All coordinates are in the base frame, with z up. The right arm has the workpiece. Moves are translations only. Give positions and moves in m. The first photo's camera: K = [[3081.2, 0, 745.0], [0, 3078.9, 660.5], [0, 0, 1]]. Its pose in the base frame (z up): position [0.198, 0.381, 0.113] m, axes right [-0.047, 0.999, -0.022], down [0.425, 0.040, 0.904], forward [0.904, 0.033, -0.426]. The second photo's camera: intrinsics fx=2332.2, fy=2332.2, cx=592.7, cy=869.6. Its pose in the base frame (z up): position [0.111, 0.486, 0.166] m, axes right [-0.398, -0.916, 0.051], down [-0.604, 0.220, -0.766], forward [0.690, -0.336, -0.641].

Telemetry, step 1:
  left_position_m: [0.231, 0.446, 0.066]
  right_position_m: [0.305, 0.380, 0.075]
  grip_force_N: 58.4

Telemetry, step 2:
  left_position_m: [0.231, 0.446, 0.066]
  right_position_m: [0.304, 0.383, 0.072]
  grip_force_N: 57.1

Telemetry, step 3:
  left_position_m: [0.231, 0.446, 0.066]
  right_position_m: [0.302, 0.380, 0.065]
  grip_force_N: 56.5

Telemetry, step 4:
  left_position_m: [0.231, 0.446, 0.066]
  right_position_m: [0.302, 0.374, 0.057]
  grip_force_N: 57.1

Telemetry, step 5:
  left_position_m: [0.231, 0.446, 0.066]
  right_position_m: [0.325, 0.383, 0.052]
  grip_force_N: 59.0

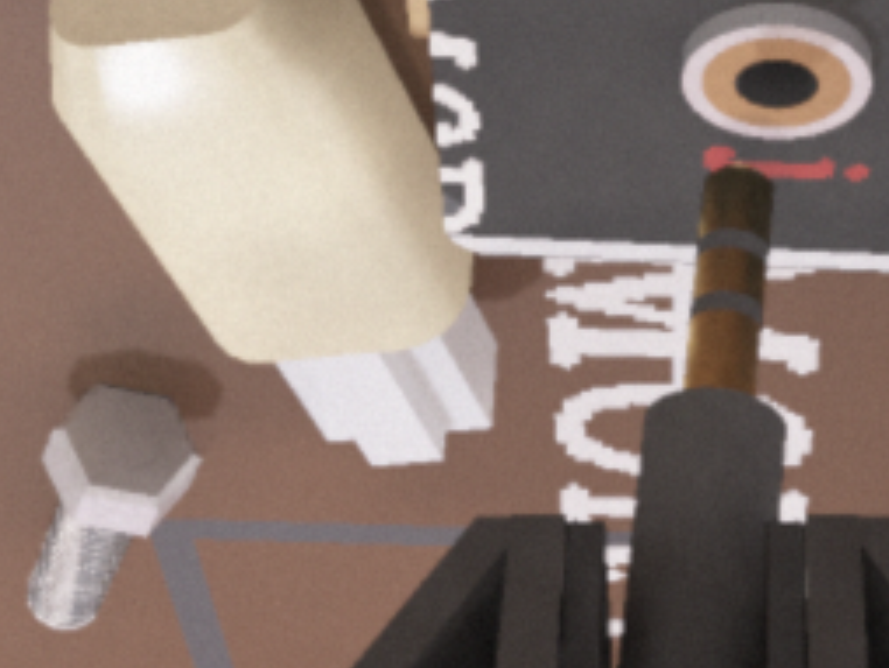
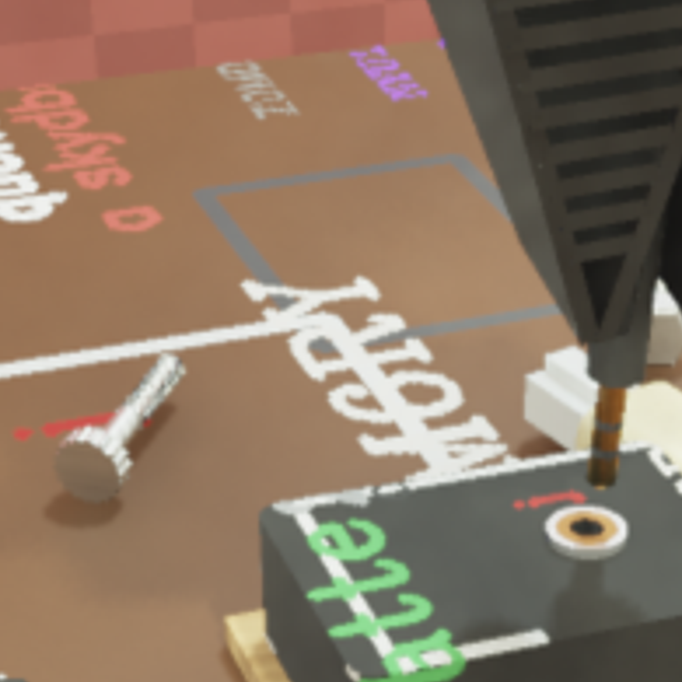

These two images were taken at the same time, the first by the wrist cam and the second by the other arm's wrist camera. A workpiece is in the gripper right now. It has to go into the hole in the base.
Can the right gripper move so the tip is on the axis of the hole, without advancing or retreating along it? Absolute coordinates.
[0.324, 0.385, 0.052]

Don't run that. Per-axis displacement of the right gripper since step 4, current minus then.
[0.023, 0.009, -0.005]
